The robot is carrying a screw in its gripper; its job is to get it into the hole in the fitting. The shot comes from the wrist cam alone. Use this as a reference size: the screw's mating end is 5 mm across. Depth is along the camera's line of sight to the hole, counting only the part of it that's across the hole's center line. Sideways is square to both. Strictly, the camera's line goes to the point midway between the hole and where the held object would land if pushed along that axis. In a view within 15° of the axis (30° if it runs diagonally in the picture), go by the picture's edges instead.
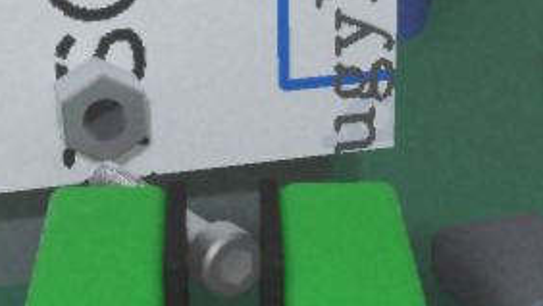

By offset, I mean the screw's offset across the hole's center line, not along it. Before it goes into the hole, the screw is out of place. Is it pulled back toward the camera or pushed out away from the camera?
Pushed out

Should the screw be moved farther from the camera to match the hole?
No
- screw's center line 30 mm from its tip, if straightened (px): (146,276)
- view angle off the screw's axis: 31°
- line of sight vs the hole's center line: 21°
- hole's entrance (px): (105,120)

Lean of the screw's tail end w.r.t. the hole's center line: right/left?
right

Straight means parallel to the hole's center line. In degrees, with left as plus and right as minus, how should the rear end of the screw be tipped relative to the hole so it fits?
+16°
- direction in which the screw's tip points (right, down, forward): [-0.48, -0.30, 0.83]
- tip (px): (105,178)
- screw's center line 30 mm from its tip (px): (218,255)
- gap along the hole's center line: 9 mm
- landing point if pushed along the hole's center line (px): (95,153)
